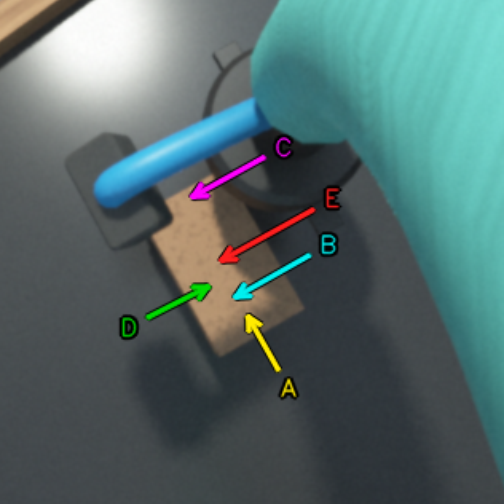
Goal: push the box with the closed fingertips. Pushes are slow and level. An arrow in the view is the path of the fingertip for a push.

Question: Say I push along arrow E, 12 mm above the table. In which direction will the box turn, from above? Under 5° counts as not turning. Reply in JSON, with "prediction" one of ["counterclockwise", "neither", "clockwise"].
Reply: {"prediction": "neither"}
